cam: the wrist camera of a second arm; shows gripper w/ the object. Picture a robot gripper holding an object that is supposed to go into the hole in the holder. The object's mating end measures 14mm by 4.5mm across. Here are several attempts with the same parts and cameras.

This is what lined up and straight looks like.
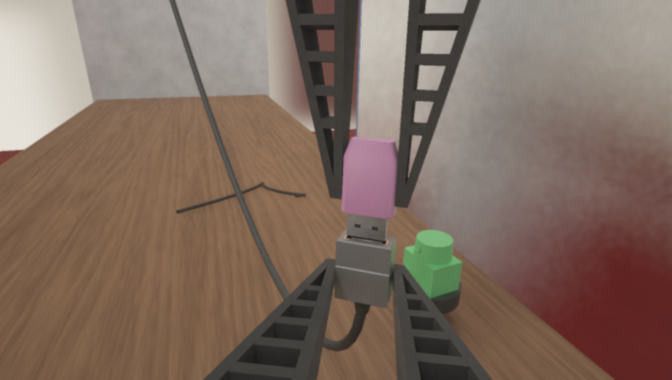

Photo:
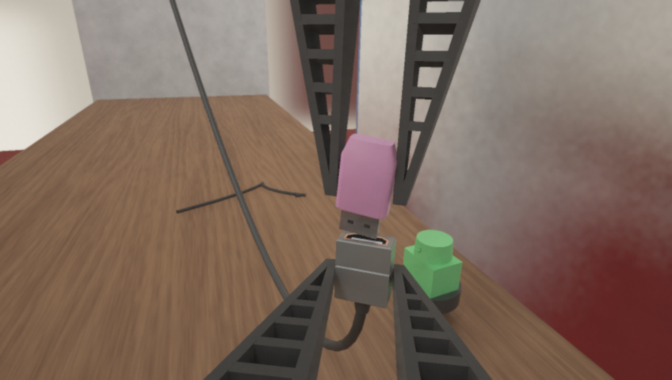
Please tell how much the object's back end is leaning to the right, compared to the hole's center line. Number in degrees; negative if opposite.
4
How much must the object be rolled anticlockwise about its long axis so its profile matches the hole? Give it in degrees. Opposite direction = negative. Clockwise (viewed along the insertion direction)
2
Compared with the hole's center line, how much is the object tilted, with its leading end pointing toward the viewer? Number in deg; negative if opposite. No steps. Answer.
-7
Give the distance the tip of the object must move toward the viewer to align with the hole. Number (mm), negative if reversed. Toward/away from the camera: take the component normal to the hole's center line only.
1.9
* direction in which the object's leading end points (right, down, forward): [-0.10, 0.90, 0.42]

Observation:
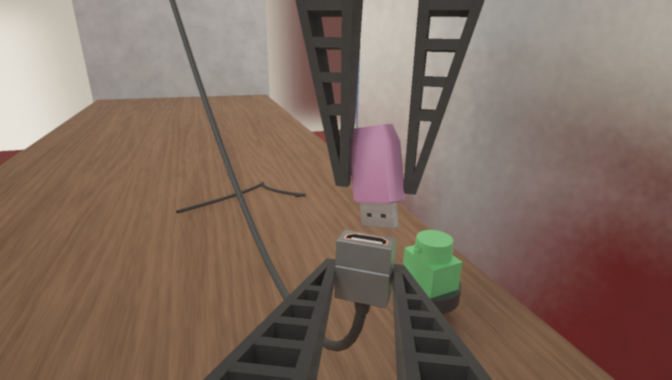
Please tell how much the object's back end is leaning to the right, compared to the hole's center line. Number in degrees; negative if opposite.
-9
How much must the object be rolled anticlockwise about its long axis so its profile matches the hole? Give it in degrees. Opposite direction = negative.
26
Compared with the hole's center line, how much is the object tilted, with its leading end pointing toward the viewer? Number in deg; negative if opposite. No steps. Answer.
10
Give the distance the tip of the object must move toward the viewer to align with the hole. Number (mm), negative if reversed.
-0.7
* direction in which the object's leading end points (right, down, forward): [0.10, 0.99, 0.11]
